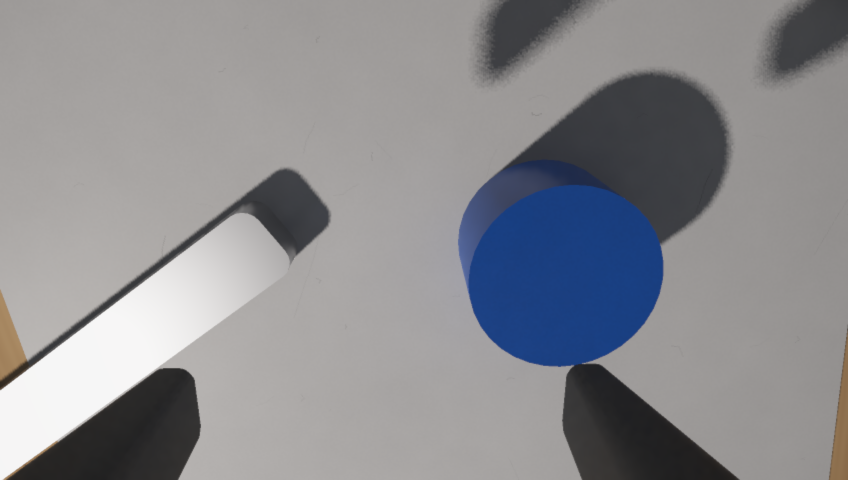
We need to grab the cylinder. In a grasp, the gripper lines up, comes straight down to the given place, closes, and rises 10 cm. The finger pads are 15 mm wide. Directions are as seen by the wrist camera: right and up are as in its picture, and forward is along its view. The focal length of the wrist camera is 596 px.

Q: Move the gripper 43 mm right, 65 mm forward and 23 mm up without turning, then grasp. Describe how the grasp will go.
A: It's held firmly, and lifts cleanly.

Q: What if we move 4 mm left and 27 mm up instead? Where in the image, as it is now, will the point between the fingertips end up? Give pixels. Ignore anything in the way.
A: [361, 245]

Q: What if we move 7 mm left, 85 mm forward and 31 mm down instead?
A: [378, 426]

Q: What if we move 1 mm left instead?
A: [374, 401]

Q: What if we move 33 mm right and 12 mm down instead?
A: [571, 472]

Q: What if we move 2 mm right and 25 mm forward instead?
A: [399, 370]
